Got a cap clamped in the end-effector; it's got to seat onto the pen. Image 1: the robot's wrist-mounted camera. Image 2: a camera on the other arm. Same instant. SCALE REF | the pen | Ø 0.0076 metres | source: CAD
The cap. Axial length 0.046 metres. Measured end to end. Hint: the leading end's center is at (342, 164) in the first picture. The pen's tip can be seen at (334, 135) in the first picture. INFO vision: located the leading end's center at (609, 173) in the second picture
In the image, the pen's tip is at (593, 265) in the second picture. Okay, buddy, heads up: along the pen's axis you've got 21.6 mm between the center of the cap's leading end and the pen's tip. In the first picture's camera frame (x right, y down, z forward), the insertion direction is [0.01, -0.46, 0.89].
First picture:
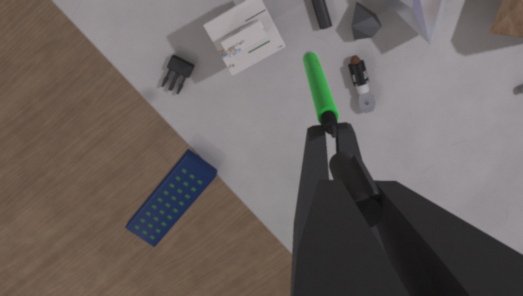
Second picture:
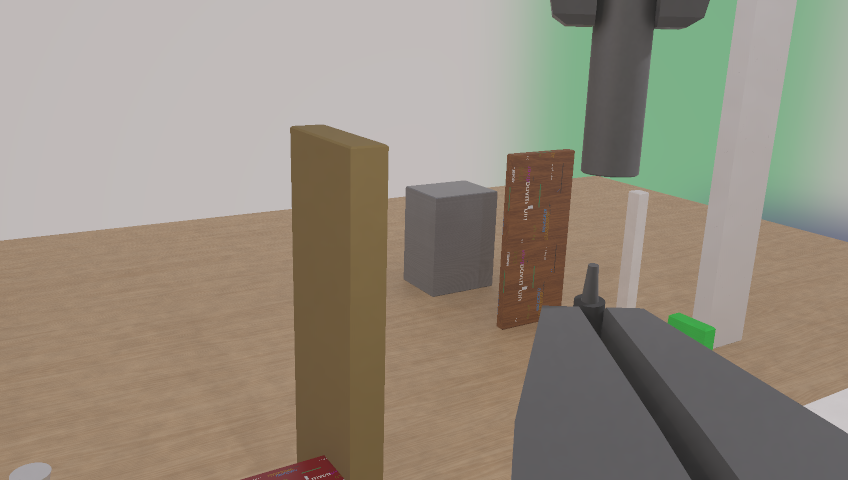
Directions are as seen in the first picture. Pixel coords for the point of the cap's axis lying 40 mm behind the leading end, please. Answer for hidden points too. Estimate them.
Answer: (361, 206)
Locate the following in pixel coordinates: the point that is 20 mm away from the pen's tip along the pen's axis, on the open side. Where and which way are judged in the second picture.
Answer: (603, 176)
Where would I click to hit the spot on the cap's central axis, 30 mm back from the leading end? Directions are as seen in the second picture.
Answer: (623, 20)
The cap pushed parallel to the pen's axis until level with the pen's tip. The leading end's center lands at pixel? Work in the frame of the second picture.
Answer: (598, 270)
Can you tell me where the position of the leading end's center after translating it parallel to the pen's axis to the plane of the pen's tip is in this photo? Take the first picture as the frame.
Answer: (335, 141)
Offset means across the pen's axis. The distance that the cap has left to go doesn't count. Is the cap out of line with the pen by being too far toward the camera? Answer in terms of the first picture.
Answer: No
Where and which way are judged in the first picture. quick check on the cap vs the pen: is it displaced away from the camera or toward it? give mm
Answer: away from the camera, 3 mm
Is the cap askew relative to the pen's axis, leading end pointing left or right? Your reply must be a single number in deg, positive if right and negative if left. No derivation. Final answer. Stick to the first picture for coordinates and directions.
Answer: -3
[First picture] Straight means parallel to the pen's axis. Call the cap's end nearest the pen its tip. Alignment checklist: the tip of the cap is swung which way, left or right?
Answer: left
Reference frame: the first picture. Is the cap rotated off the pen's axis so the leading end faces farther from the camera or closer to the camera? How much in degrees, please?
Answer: Farther, 8°
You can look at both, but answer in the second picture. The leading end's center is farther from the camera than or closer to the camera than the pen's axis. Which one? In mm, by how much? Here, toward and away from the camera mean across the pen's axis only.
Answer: Closer, 3 mm
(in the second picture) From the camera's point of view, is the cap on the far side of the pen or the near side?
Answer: The near side
